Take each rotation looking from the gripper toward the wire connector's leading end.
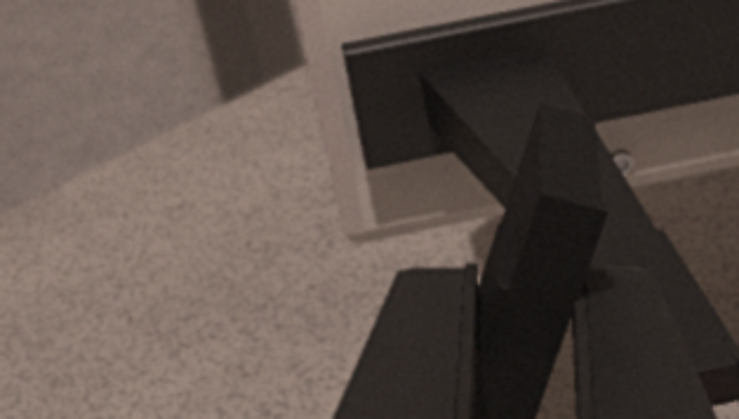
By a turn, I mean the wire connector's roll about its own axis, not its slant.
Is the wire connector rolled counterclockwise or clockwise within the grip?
clockwise
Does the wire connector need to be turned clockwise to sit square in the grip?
no
